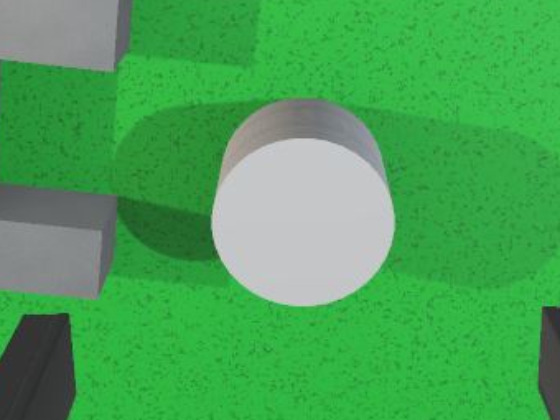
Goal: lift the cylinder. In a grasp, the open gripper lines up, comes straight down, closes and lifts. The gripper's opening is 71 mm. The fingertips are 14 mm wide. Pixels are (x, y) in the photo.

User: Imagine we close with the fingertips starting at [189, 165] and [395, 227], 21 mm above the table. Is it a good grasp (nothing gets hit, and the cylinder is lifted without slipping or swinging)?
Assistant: Yes.
